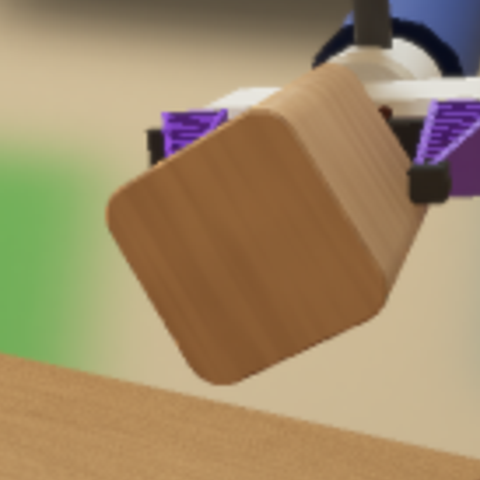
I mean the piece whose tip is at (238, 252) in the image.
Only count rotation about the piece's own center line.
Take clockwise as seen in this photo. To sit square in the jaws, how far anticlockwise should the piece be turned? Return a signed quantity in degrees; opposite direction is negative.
-28

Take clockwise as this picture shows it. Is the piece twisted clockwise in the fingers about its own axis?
No

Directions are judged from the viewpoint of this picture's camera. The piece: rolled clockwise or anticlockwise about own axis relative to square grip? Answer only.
Anticlockwise
